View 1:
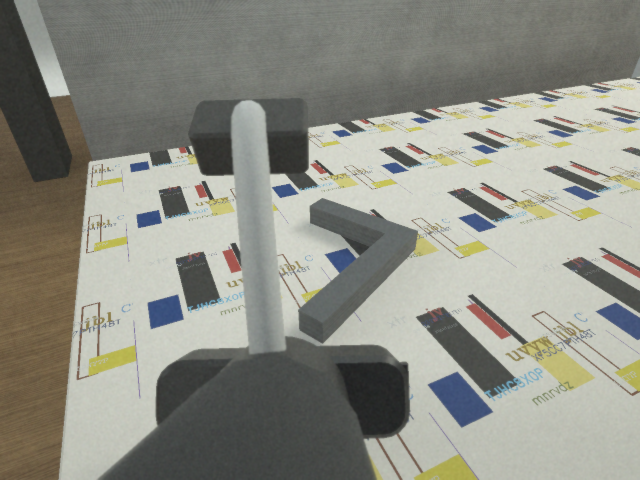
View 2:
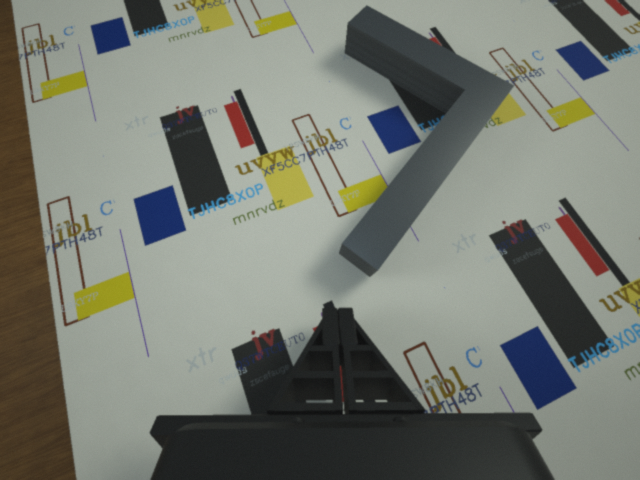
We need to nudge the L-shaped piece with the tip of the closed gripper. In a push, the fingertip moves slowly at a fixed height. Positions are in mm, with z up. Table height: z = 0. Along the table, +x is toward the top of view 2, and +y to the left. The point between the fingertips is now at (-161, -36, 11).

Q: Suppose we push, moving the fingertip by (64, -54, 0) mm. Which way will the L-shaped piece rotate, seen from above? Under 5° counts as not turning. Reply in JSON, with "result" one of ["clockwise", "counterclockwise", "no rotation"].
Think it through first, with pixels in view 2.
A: The push goes from (336, 318) to (425, 205).
In view 2, it goes mostly up.
The center of mass is at (420, 122).
The push's line passes right of the center of mass.
Pushing up, right of the center of mass, turns it counterclockwise.
Answer: {"result": "counterclockwise"}
